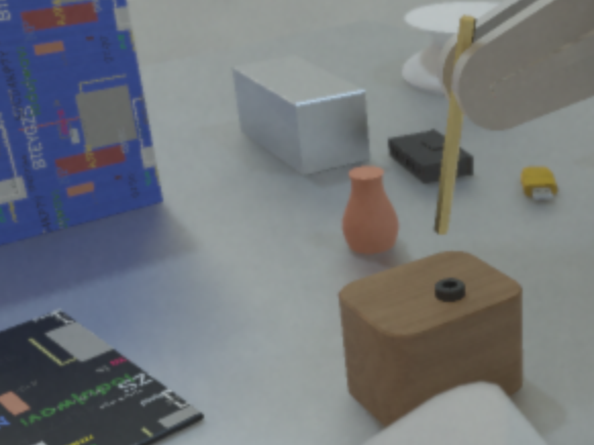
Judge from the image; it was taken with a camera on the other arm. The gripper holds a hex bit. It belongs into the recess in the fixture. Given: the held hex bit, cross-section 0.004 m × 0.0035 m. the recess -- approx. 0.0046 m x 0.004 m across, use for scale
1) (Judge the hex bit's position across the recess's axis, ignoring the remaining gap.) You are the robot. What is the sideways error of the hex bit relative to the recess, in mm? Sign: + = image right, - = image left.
-2 mm
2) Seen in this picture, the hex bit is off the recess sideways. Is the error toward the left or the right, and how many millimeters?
Toward the left, 2 mm
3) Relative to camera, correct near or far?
Far
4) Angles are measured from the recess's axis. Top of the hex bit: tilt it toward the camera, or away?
Away
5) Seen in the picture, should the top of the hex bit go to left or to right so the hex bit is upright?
left
